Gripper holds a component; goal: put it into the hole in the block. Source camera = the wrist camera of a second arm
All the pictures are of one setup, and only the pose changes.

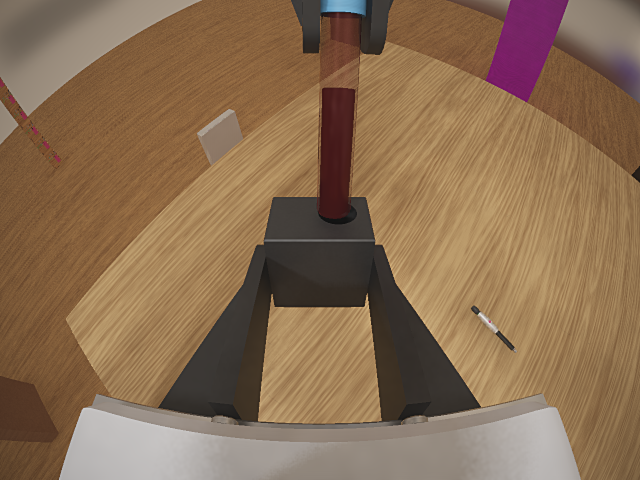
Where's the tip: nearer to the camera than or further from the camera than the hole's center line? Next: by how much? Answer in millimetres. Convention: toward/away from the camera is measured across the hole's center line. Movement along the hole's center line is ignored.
1 mm nearer

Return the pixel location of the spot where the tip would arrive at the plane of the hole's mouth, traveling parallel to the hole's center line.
[333, 213]

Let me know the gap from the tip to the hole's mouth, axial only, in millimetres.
1

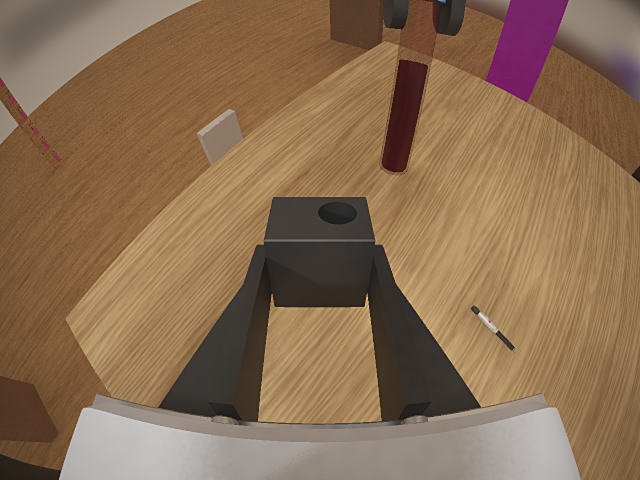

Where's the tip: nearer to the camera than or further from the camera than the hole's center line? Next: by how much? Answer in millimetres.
20 mm further

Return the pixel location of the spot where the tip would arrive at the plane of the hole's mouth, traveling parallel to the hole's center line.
[390, 187]

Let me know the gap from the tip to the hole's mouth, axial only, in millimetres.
8

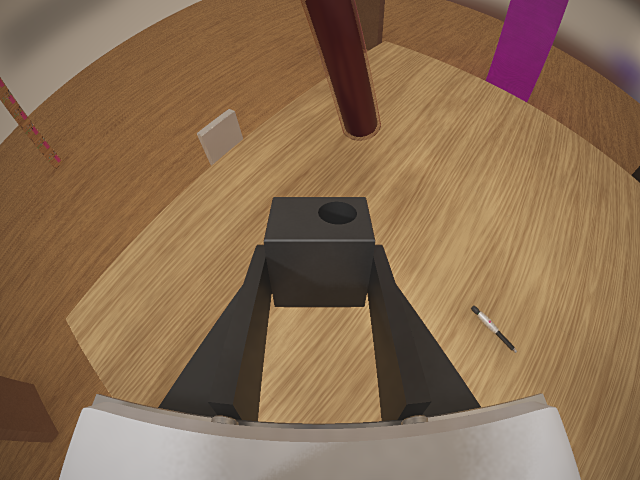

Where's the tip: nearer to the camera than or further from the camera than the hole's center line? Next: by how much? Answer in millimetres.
1 mm further

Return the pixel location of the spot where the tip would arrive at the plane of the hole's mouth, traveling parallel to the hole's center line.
[355, 212]

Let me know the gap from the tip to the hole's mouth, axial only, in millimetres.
30

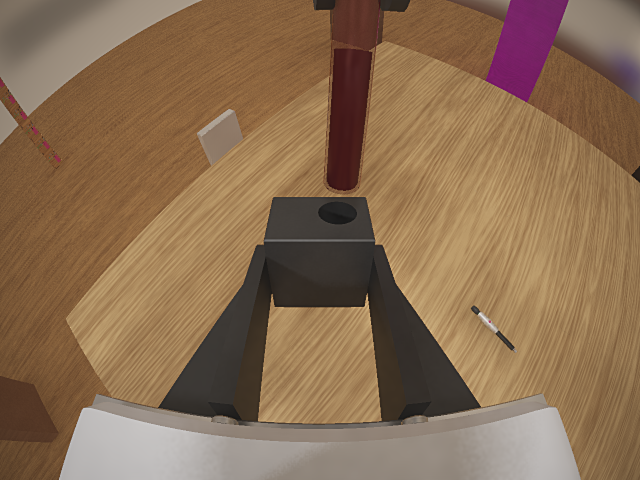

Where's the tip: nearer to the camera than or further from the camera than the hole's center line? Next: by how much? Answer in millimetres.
4 mm nearer

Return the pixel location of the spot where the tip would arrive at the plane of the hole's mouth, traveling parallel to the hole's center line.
[340, 219]

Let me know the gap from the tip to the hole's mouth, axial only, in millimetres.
13

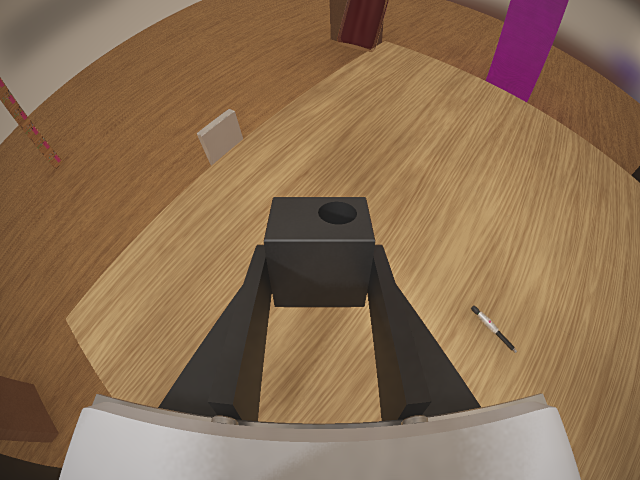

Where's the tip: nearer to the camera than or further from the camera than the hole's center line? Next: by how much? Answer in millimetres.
8 mm further

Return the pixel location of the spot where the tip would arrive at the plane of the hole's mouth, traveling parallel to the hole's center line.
[347, 199]

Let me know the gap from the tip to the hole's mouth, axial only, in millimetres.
52

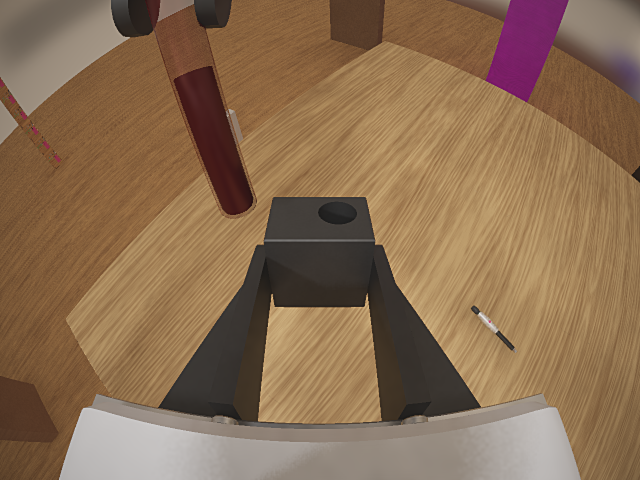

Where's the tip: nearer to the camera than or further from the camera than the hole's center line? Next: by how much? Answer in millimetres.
10 mm nearer

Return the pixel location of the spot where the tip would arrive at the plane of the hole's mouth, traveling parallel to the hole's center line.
[245, 237]

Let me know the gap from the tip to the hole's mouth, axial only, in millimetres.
11

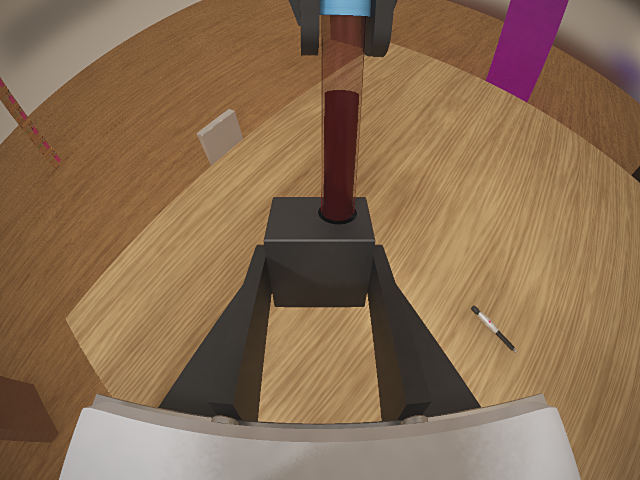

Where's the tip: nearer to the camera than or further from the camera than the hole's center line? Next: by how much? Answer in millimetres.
0 mm

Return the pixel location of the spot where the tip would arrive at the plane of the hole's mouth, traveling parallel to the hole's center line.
[337, 212]

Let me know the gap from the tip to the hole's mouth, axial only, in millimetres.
0
